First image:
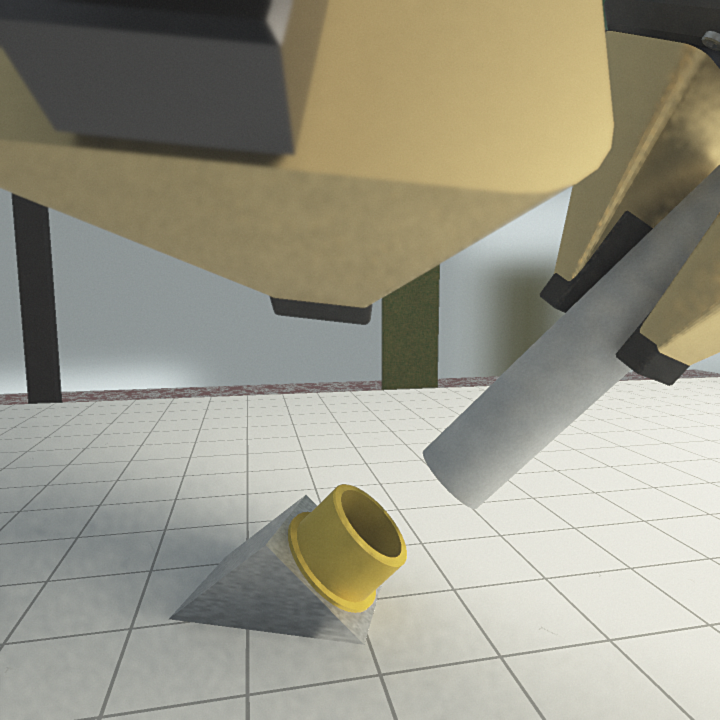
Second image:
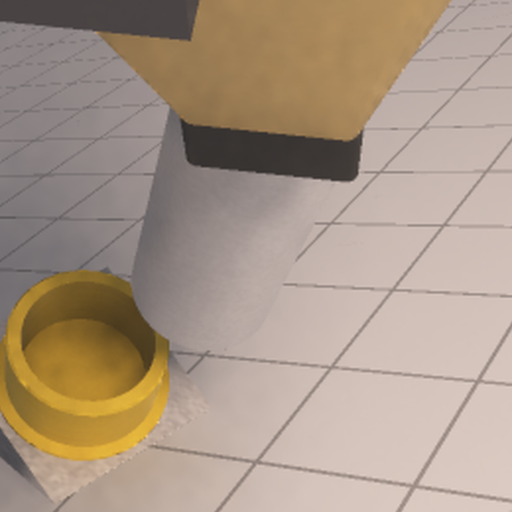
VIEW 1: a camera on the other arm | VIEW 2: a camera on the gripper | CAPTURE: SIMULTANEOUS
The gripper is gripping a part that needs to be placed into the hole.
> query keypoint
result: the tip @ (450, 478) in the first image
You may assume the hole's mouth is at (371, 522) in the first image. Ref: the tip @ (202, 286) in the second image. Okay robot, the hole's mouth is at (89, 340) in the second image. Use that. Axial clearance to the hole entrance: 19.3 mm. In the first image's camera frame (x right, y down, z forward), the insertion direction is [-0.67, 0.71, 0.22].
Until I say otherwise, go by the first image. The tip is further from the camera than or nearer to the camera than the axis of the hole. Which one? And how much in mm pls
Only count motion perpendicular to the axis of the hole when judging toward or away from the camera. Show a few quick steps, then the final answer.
The first image: tip at (450, 478), hole at (371, 522)
The second image: tip at (202, 286), hole at (89, 340)
Let g be the gap along the axis, d the offset away from the first image's camera, and s the offset downward in the first image
s ≈ 5.5 mm
In the first image it looks 23.0 mm out along the axis: 0.91 g + 0.41 d - 0.01 s = 23.0
In the second image it looks 14.2 mm across the axis (right is positive): 0.85 d + 0.52 s = 14.2
Solving: g = 19.3 mm, d = 13.3 mm
Answer: Further, 13.3 mm
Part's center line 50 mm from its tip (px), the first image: (595, 343)
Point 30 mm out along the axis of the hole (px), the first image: (456, 442)
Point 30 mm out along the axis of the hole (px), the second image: (107, 239)
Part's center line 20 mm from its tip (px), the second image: (230, 210)
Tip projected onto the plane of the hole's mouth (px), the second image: (181, 344)
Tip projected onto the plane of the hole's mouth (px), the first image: (400, 524)
